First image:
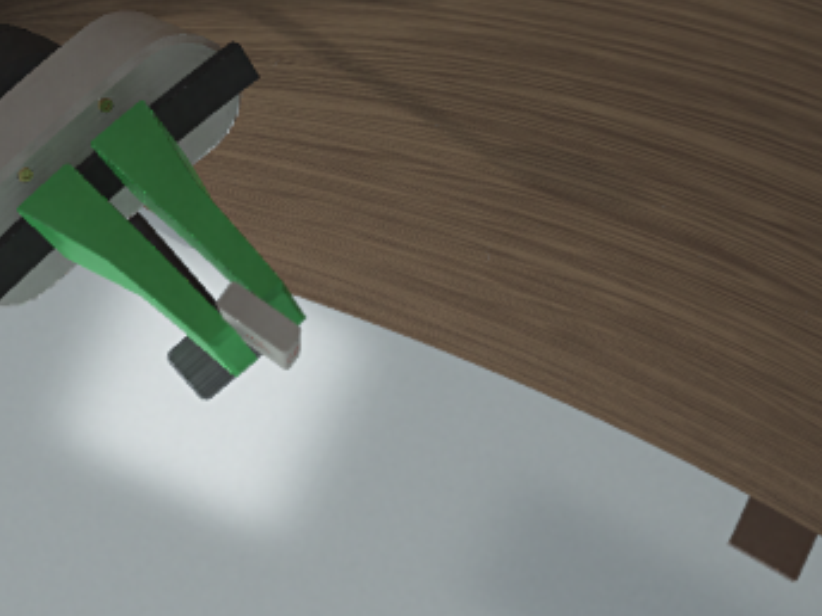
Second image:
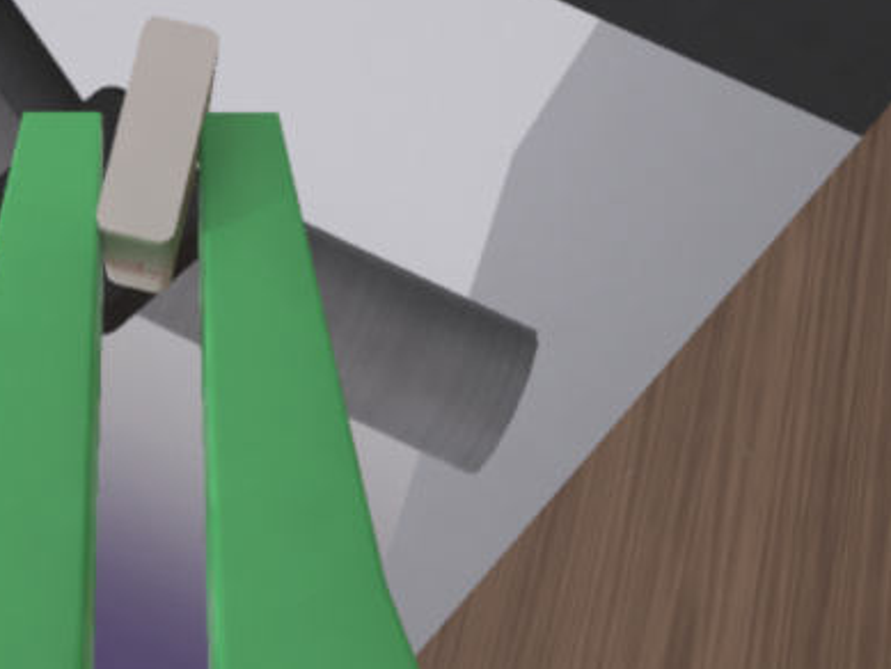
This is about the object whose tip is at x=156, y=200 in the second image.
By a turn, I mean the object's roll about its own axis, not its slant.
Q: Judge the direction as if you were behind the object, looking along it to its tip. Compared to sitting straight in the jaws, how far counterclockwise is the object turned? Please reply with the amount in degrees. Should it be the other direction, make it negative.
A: -13
